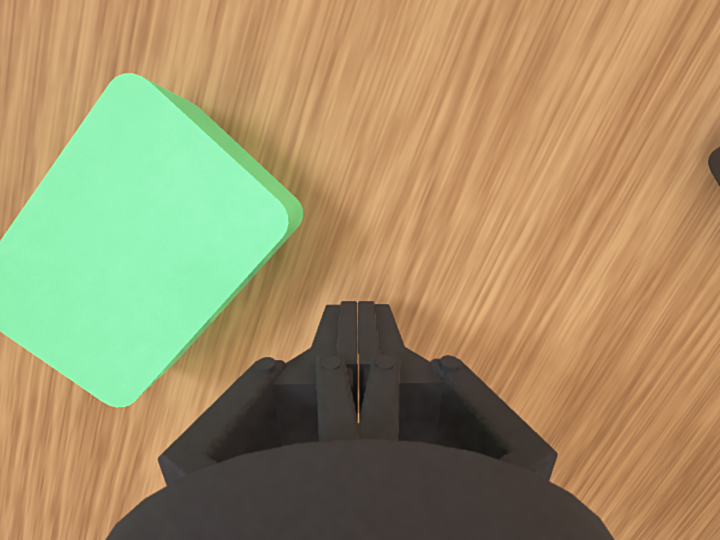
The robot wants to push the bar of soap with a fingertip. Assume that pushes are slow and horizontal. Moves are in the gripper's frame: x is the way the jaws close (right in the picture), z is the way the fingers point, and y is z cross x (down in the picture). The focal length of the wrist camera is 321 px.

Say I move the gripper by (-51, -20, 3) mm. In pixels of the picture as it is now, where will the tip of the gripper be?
(200, 273)

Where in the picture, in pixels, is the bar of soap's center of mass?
(151, 253)

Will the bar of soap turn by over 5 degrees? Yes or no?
No
